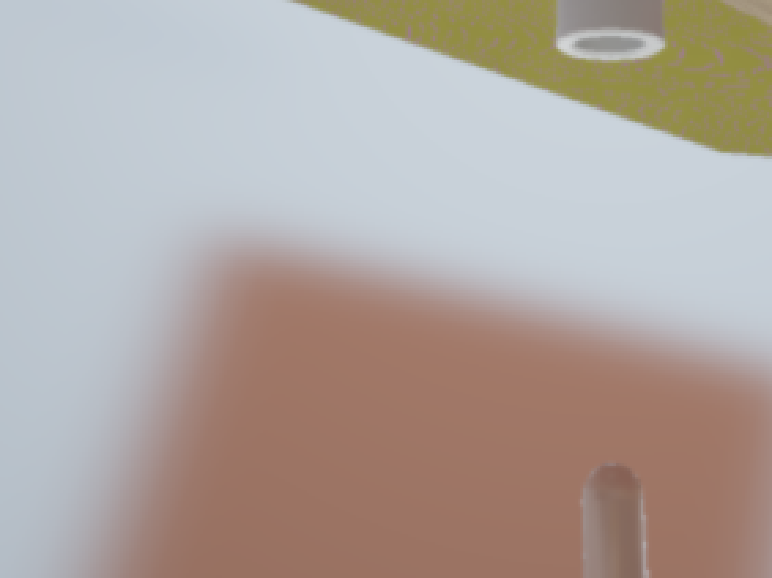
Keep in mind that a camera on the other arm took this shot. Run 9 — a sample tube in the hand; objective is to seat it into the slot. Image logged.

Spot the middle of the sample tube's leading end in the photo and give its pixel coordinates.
(611, 463)

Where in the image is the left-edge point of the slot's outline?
(574, 46)

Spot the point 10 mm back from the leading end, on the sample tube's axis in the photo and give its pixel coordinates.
(614, 546)

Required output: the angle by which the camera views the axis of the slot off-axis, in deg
75

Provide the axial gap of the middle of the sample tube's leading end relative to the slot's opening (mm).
60.9

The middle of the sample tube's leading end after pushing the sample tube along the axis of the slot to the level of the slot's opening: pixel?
(611, 51)

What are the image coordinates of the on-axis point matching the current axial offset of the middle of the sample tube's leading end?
(610, 466)

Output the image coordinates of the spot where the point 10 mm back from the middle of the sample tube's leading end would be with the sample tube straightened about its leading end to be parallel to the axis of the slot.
(611, 546)

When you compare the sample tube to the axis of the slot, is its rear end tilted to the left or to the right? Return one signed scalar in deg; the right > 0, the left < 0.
2

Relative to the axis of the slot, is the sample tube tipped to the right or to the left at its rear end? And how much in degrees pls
2° right
